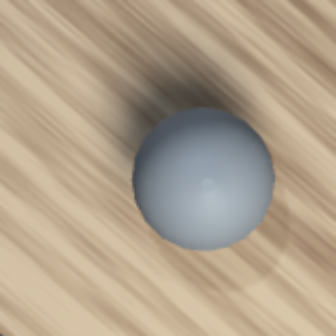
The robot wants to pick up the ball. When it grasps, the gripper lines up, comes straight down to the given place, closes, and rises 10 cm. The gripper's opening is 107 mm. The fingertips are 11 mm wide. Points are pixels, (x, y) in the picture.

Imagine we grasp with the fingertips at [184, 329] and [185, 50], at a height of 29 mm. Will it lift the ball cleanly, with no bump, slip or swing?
Yes.
